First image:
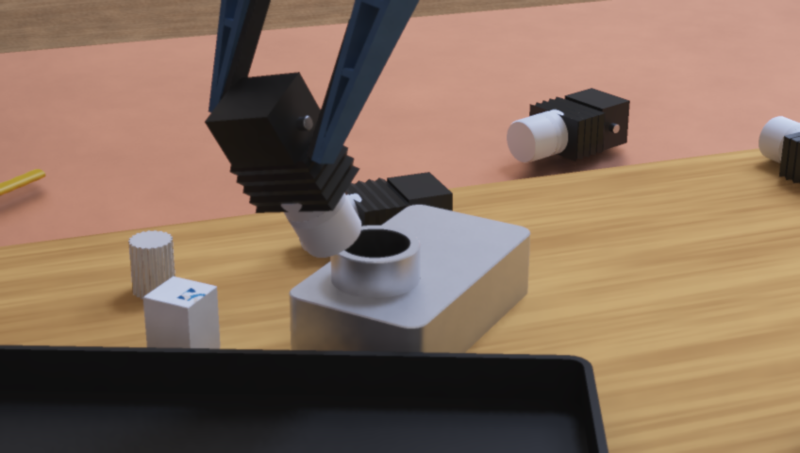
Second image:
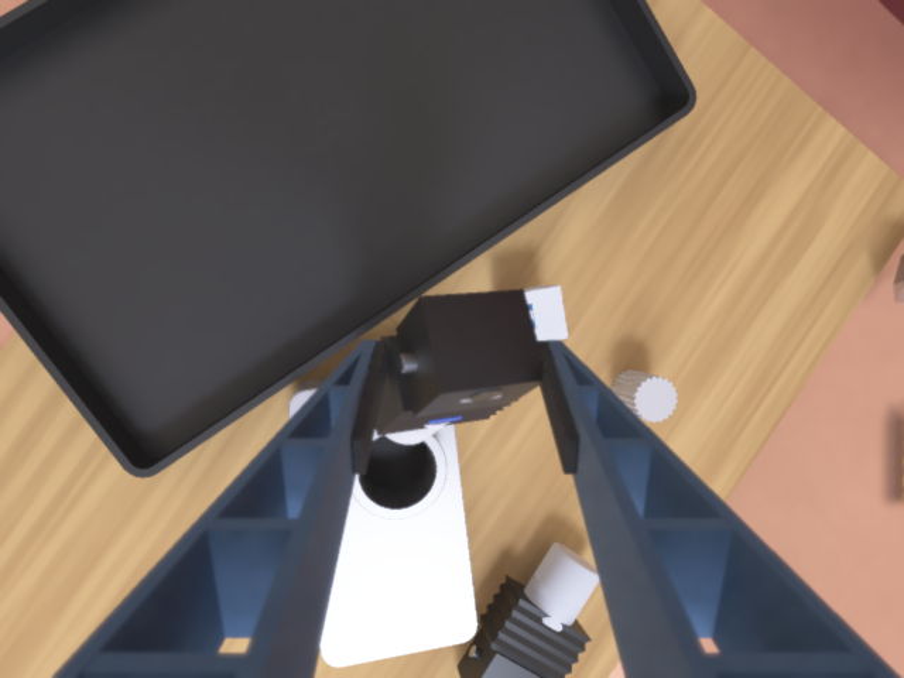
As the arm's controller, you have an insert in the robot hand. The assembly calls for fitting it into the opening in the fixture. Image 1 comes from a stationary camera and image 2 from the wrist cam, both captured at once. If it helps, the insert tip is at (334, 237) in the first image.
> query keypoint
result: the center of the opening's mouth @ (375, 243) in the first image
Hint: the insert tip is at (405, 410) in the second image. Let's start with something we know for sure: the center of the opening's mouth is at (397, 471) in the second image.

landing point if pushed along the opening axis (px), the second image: (403, 405)
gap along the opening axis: 8.3 mm
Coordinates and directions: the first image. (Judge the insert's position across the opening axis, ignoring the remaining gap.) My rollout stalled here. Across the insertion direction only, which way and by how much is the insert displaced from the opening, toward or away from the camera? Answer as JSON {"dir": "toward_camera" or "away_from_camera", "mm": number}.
{"dir": "toward_camera", "mm": 13.7}
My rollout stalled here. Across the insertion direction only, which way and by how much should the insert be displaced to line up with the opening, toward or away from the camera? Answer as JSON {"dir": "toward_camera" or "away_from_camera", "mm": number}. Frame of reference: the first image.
{"dir": "away_from_camera", "mm": 13.7}
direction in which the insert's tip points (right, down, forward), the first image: [0.40, 0.73, 0.56]
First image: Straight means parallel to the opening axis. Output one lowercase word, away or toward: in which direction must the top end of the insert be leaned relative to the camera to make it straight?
away
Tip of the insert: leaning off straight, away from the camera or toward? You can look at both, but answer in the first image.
Away
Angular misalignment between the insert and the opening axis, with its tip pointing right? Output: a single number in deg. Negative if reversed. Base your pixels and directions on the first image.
24
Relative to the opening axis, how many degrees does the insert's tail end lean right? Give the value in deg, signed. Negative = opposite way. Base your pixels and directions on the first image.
-24
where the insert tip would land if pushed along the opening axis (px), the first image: (335, 262)
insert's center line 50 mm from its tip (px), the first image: (259, 109)
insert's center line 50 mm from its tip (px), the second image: (476, 346)
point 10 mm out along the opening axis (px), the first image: (375, 213)
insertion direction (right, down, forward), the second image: [-0.16, -0.07, 0.98]
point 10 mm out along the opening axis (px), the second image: (400, 480)
